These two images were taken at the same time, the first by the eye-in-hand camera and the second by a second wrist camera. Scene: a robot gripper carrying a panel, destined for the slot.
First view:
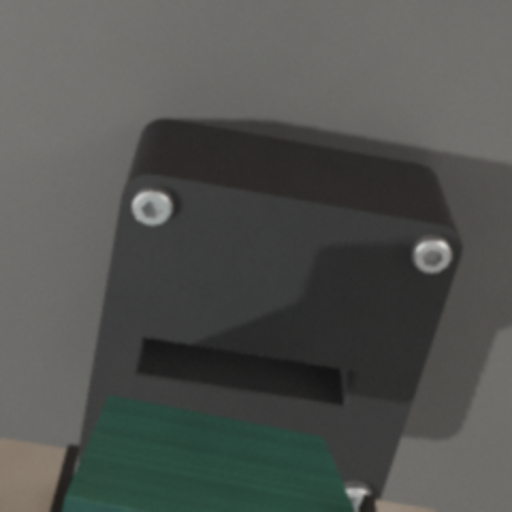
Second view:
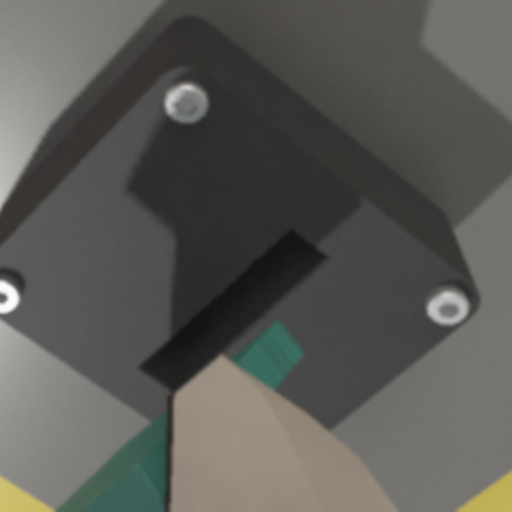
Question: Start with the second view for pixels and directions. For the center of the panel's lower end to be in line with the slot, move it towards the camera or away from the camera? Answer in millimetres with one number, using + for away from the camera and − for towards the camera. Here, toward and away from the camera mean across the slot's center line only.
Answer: -4.1
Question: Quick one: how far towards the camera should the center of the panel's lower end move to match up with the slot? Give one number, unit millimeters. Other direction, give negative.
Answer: 4.1
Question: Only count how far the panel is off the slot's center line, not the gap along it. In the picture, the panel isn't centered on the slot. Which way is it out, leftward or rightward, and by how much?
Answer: Leftward, 3.4 mm
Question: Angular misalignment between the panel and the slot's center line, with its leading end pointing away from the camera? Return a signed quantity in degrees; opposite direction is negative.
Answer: 20
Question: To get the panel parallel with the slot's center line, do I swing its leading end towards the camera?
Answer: yes
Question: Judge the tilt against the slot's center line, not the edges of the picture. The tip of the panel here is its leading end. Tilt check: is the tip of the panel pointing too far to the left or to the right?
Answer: right
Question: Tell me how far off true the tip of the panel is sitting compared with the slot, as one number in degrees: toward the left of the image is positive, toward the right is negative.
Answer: -24°
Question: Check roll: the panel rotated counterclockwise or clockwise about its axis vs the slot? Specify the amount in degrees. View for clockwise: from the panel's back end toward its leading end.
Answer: clockwise, 1°
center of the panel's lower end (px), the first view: (212, 434)
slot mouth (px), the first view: (246, 373)
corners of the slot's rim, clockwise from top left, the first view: (144, 338), (354, 372), (344, 407), (137, 375)
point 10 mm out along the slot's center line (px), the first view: (244, 417)
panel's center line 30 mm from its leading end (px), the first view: (214, 506)
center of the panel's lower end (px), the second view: (210, 400)
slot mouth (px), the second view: (231, 314)
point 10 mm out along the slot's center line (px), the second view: (231, 359)
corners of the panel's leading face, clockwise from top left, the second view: (125, 443), (278, 319), (304, 352), (147, 475)
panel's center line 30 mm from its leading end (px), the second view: (111, 505)
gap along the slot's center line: 14.2 mm
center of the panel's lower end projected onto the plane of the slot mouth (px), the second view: (211, 333)
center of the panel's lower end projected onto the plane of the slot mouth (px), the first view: (217, 370)
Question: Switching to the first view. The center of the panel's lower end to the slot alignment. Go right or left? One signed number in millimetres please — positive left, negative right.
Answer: -5.3
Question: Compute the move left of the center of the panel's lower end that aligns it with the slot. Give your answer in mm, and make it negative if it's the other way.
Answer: -5.3
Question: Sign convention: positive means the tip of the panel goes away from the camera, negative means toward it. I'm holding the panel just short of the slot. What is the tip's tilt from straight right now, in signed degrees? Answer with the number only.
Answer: 31
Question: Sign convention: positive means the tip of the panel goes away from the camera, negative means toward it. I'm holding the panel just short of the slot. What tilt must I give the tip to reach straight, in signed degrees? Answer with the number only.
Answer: -31
